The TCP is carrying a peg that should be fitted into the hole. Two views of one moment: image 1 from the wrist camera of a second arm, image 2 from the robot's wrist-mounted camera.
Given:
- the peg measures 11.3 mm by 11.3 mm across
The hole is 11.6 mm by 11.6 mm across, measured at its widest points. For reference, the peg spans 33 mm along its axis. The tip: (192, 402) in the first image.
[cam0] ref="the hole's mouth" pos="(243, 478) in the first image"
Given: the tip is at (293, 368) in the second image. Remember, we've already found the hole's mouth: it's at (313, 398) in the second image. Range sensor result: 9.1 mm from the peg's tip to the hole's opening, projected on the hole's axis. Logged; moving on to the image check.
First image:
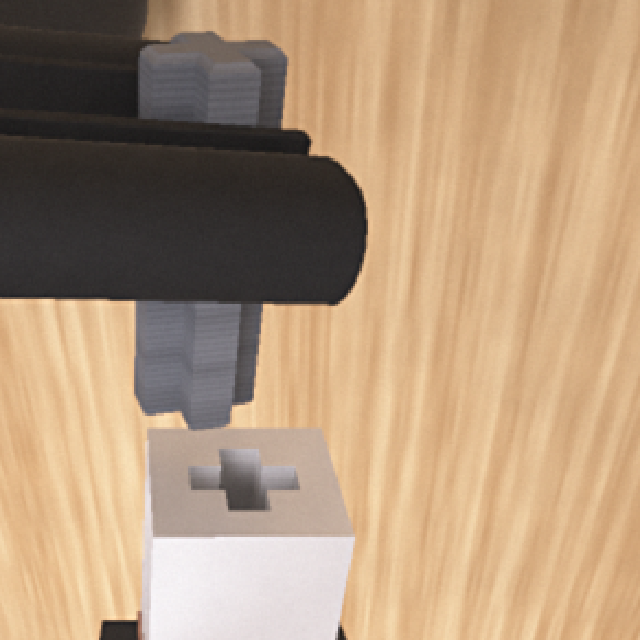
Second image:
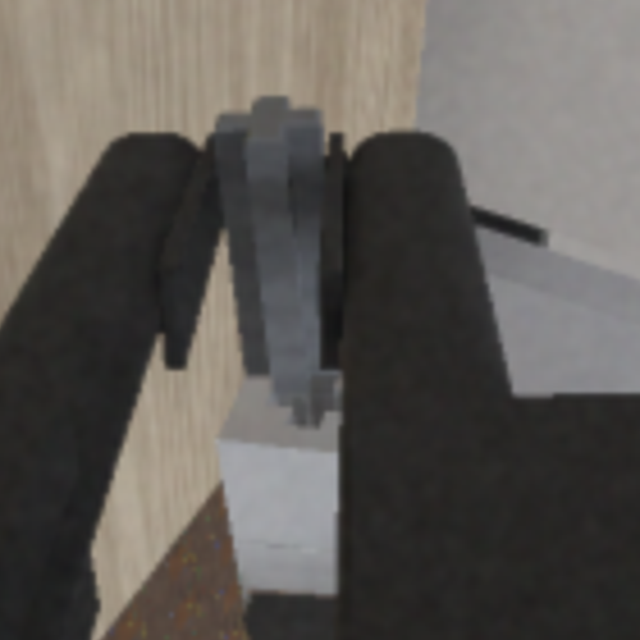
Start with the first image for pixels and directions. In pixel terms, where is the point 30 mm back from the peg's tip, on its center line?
(211, 88)
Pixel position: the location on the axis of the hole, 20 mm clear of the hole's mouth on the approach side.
(261, 304)
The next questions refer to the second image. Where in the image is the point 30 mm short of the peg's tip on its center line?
(270, 143)
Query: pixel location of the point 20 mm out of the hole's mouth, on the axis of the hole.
(301, 266)
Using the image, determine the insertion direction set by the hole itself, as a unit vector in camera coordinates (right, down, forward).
[0.05, 0.87, 0.48]
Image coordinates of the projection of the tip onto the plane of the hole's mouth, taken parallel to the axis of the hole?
(299, 426)
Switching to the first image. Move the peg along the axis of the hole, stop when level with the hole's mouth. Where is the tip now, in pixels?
(188, 477)
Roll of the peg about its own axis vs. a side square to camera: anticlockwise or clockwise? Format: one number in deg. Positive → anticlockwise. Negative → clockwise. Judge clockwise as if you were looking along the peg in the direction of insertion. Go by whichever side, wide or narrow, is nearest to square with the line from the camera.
+18
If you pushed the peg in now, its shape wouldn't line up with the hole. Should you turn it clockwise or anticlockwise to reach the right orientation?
Turn it clockwise.
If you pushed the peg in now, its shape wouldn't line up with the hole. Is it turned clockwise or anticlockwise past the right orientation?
It's turned anticlockwise past it.
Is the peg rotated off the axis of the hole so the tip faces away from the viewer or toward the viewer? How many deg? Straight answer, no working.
0 degrees
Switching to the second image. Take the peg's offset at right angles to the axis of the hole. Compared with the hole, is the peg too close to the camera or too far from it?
Too close
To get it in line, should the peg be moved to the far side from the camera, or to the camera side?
To the far side from the camera, 5 mm.
